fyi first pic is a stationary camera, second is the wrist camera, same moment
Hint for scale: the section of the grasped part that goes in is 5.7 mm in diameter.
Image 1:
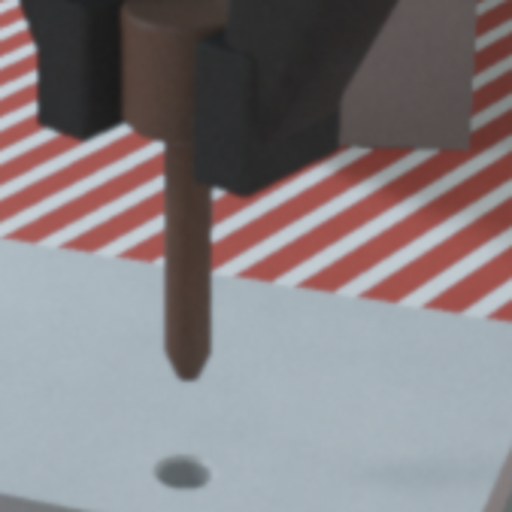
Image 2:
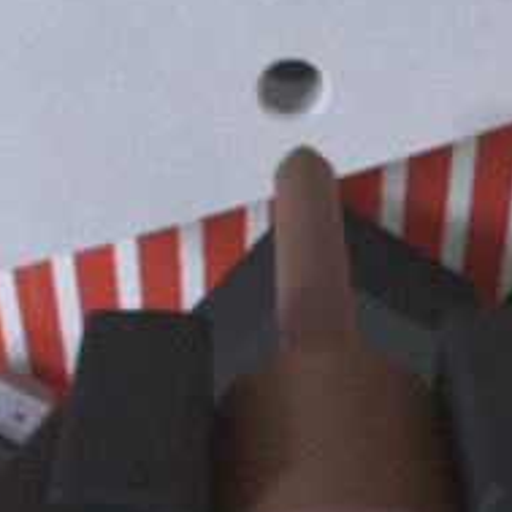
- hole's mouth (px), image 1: (184, 471)
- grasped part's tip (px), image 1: (188, 375)
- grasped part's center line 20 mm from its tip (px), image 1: (188, 227)
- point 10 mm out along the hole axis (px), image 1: (184, 402)
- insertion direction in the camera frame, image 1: [0.04, 0.89, 0.45]
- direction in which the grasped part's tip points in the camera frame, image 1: [0.03, 0.89, 0.45]
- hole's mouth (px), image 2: (293, 89)
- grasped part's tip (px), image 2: (303, 159)
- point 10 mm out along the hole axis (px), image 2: (296, 139)
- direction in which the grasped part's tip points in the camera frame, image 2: [0.00, -0.40, 0.92]
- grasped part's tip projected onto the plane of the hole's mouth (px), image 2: (297, 88)
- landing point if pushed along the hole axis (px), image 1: (188, 472)
